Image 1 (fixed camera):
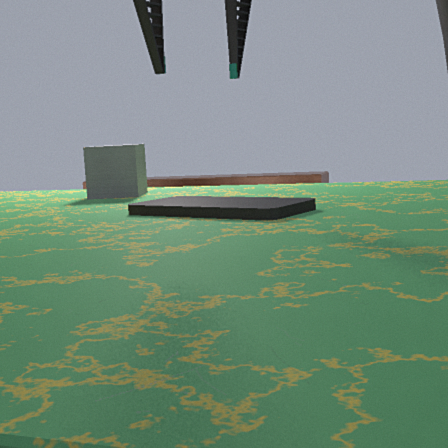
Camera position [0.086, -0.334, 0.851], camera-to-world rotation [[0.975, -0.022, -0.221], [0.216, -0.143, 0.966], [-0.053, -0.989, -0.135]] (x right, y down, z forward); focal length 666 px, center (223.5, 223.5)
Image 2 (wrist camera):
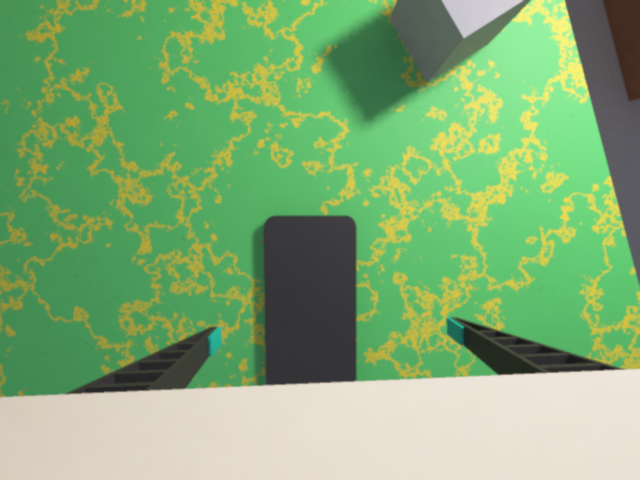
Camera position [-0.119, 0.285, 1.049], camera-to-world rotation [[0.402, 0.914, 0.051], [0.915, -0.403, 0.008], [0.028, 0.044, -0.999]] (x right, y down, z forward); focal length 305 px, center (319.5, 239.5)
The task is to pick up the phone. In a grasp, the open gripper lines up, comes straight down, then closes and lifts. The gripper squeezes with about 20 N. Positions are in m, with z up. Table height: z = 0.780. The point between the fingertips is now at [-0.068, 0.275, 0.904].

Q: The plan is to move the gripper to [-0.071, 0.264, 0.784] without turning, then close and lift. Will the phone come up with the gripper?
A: Yes.
